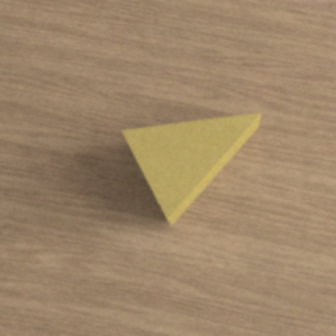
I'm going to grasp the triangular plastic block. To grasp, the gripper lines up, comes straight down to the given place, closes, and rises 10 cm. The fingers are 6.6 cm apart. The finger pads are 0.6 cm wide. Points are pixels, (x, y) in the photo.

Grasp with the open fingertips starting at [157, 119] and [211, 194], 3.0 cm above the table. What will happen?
It's held firmly, and lifts cleanly.
